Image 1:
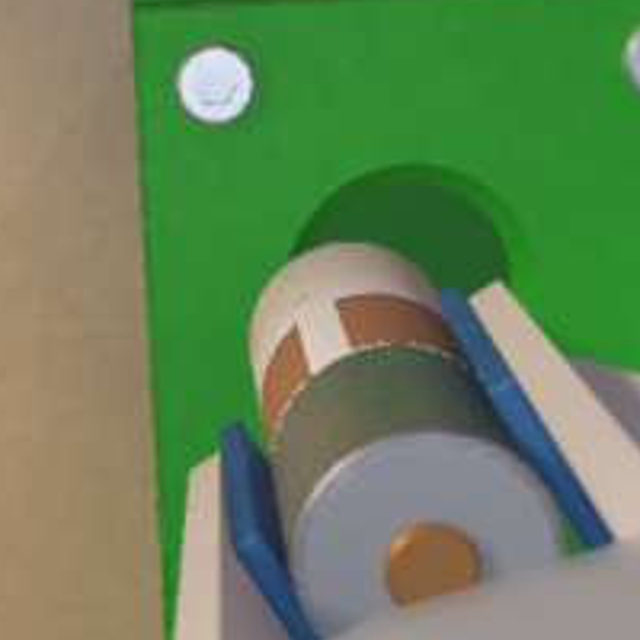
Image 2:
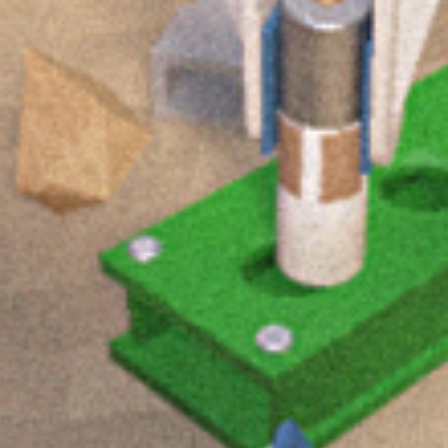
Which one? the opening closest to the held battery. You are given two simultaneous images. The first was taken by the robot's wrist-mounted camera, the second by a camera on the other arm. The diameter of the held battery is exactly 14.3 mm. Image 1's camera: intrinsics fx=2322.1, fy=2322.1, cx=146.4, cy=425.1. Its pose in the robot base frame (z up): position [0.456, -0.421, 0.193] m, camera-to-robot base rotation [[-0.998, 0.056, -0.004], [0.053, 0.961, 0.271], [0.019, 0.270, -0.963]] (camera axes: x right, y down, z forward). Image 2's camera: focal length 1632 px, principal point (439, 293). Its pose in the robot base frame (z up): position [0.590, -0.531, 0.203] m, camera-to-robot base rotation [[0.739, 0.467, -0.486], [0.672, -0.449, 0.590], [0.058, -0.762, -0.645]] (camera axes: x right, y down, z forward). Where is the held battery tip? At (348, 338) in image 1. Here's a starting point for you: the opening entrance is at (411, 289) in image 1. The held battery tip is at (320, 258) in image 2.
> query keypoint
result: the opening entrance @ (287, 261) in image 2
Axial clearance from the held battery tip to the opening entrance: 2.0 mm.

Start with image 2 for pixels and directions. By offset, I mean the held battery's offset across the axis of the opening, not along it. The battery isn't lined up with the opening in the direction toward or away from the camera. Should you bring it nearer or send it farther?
Farther
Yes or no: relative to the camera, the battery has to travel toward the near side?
No
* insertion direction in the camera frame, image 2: [-0.06, 0.76, 0.65]
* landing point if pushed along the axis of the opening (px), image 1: (345, 332)
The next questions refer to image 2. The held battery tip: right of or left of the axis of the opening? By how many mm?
5.5 mm right
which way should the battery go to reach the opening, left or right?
left
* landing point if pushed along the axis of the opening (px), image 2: (320, 267)
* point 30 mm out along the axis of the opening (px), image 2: (287, 113)
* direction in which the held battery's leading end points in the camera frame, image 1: [0.00, -0.27, 0.96]
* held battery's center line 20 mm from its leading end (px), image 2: (323, 162)
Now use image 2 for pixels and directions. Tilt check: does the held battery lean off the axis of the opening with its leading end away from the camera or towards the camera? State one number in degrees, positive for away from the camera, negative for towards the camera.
1
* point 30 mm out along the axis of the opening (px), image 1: (475, 396)
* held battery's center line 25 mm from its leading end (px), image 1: (382, 432)
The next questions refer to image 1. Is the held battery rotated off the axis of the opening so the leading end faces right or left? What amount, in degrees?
1° right
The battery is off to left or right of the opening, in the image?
Left
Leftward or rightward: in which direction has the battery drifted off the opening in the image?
Leftward
